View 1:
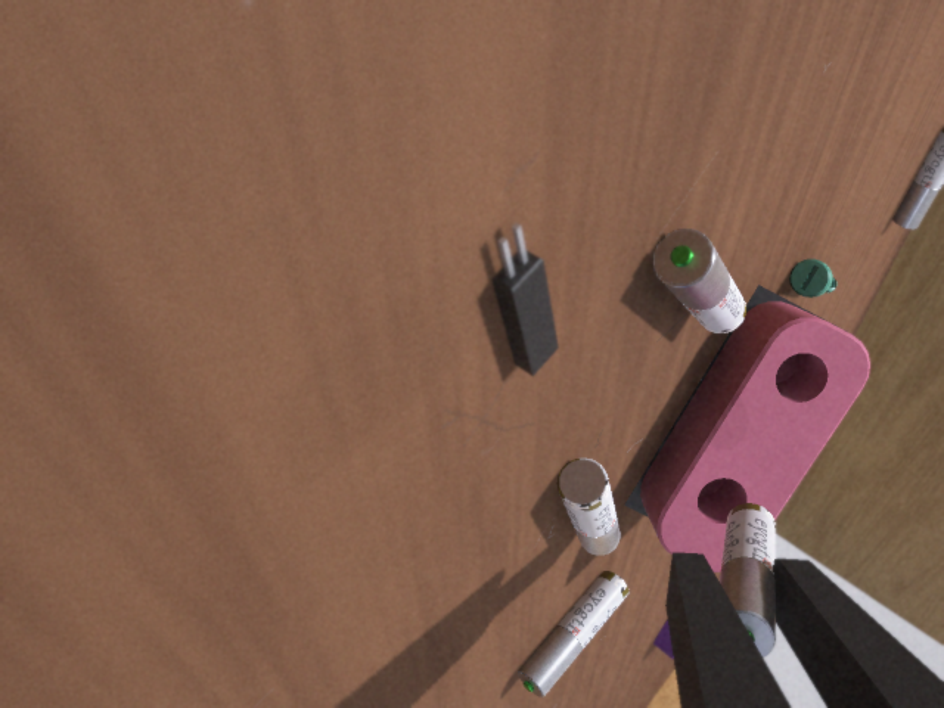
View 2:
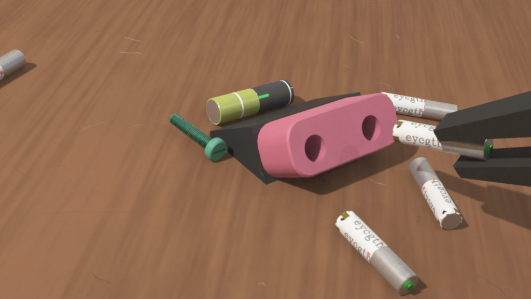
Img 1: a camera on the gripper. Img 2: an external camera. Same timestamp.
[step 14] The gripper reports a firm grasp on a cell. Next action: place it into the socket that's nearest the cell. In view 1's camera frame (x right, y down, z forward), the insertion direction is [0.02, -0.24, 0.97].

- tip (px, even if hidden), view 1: (750, 523)
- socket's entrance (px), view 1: (722, 501)
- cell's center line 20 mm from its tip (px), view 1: (748, 567)
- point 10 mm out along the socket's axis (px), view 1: (734, 518)
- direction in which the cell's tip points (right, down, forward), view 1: [0.36, -0.26, 0.90]
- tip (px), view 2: (397, 130)
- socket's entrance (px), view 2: (371, 128)
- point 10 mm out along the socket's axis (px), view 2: (386, 126)
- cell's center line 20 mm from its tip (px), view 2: (437, 138)
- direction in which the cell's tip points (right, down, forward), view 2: [-0.76, -0.19, 0.62]
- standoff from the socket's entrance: 20.6 mm
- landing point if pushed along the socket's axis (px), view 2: (366, 133)
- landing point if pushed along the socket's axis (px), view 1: (724, 486)

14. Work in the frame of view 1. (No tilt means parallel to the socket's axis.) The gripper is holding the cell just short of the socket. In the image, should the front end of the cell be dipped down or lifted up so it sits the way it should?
down

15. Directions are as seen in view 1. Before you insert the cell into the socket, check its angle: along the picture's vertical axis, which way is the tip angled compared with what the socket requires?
Up

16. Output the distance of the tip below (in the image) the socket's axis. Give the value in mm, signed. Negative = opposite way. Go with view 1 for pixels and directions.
-4.0

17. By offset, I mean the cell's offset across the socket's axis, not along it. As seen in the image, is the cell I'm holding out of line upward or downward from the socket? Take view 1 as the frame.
upward

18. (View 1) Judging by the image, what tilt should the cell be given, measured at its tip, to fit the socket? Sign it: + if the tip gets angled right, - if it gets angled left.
-19.7°

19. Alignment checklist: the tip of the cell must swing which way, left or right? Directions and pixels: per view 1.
left
